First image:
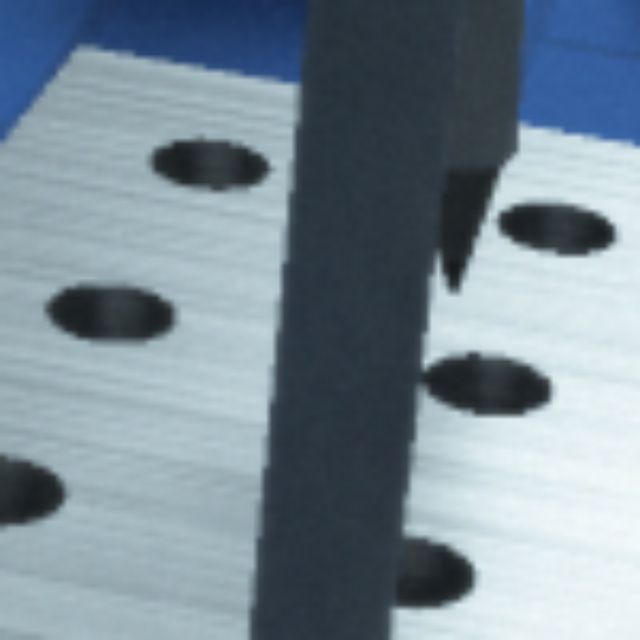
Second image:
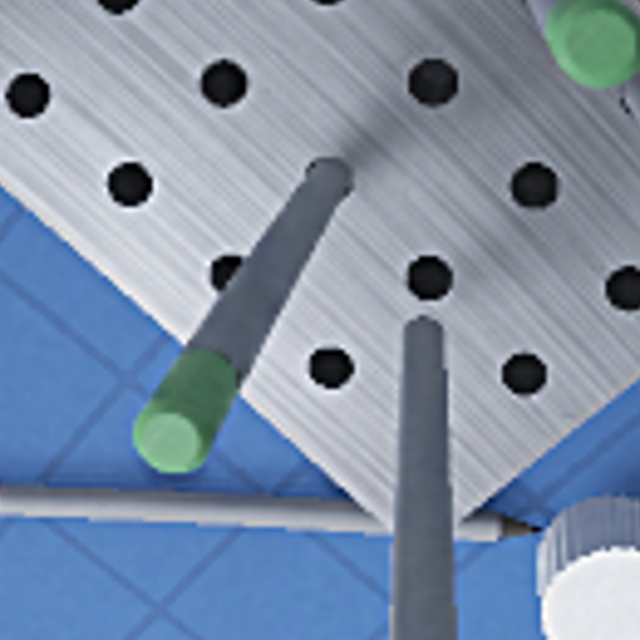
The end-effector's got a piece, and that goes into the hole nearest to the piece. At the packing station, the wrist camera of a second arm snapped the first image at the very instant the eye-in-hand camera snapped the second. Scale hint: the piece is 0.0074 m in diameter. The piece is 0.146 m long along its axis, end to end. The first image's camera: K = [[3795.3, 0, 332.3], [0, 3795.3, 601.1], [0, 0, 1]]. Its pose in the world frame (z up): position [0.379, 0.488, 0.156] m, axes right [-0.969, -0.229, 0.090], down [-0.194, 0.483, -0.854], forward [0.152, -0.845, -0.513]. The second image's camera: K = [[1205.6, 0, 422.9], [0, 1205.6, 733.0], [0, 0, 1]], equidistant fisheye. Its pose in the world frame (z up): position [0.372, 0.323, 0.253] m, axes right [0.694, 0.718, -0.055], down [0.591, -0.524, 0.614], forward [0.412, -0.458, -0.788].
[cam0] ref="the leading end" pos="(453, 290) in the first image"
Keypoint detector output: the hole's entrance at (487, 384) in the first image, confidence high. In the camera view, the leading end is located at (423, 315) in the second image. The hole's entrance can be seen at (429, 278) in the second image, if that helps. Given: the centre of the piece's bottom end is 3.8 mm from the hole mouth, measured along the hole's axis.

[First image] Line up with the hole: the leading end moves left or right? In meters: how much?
Right, 0.0029 m
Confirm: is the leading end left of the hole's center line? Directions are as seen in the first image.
Yes
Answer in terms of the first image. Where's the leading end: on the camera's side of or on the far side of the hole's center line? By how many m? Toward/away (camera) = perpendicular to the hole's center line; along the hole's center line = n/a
Far side, 0.0052 m
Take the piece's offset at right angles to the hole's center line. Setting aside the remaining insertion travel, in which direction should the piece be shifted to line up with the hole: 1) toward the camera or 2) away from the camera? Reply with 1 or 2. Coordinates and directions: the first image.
1
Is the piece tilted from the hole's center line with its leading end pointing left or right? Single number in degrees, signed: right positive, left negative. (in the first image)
3.8
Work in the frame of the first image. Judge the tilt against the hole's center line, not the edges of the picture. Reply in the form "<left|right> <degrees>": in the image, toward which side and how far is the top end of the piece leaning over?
left 3.8
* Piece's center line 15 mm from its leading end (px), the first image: (462, 75)
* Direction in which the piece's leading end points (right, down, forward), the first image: [-0.02, 0.86, 0.51]
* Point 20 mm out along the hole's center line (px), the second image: (423, 312)
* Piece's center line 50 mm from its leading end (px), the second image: (423, 438)
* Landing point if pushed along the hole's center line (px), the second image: (424, 309)
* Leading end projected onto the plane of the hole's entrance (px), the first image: (446, 343)
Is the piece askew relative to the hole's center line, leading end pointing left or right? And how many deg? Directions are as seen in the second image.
Left, 3.5°
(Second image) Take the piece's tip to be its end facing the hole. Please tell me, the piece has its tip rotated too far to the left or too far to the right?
Too far to the left.
